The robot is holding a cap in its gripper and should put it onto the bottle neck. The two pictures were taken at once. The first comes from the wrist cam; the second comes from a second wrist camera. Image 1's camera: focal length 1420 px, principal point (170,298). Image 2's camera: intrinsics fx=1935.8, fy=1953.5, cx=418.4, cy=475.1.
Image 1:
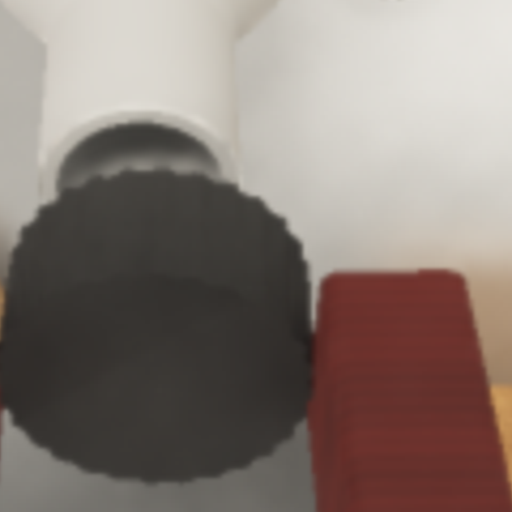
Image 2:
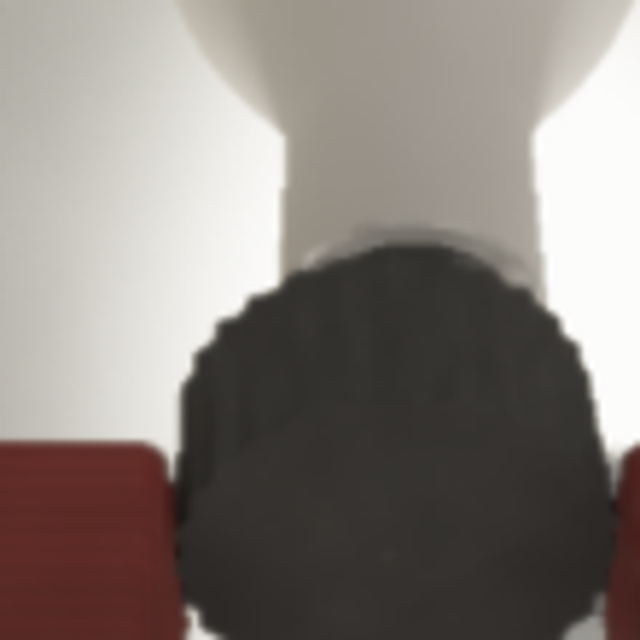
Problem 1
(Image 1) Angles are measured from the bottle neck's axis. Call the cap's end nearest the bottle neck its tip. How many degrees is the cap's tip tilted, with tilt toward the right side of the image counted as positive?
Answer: 3°

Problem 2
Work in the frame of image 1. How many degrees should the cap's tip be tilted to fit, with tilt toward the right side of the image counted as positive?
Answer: -3°

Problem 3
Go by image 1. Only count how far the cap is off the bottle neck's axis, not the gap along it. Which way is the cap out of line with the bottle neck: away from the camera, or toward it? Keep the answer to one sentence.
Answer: It is out of line away from the camera.
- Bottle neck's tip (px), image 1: (140,187)
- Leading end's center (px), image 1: (159,282)
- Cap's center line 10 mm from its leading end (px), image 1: (154,375)
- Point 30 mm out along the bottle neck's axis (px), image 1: (139,475)
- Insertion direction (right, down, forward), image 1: [-0.01, -0.72, 0.69]
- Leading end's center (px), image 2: (387,415)
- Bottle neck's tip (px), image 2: (412,332)
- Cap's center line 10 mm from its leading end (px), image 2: (397,545)
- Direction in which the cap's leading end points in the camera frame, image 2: [-0.06, -0.72, 0.69]
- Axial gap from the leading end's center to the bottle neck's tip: 9.2 mm
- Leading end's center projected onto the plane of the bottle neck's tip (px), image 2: (386,308)
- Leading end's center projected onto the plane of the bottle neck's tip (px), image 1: (158,204)
